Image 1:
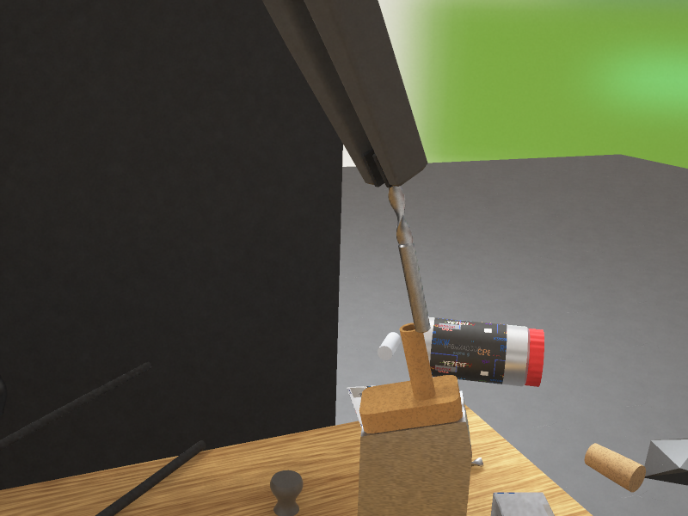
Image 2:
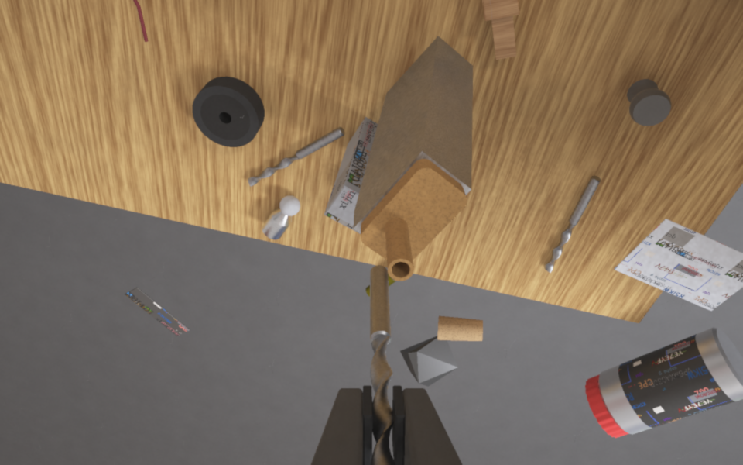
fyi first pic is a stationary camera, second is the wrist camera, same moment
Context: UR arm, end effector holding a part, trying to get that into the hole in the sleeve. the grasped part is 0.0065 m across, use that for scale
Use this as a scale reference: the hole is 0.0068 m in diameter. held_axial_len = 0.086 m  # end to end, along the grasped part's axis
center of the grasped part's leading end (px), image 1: [423, 330]
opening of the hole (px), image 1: [410, 327]
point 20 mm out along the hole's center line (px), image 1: [401, 283]
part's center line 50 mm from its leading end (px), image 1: [400, 215]
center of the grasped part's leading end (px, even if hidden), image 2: [378, 271]
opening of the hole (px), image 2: [400, 270]
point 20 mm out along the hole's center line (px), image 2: [404, 302]
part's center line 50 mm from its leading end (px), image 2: [381, 366]
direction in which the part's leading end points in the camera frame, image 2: [0.01, -0.47, 0.88]
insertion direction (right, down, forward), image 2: [0.00, -0.47, 0.88]
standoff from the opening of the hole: 0 mm
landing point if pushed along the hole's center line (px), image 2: [378, 271]
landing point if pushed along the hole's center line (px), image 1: [423, 330]

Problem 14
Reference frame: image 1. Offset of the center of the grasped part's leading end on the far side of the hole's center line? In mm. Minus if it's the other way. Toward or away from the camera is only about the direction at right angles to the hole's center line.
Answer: -6

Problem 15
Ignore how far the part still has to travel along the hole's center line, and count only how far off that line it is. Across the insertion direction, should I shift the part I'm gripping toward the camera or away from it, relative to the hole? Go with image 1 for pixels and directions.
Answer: I should shift it away from the camera.

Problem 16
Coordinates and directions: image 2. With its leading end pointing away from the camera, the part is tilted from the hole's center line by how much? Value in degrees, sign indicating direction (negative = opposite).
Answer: 0
